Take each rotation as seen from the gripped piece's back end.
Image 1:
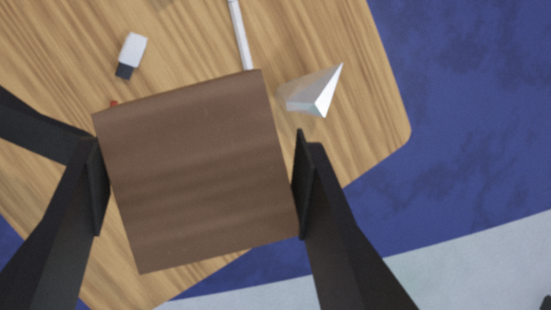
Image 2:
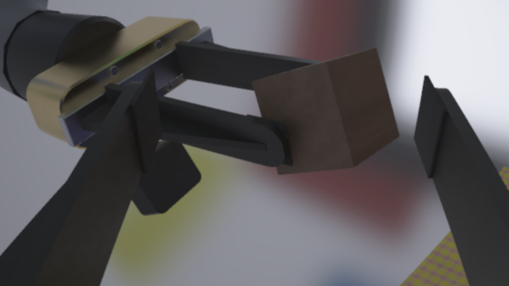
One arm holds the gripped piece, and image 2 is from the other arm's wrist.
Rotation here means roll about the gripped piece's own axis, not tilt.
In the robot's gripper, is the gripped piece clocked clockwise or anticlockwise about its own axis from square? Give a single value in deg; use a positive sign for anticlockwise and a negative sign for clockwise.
16

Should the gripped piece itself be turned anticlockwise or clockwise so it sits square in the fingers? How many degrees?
Clockwise, 16°

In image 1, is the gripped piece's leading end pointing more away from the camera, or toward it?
Away
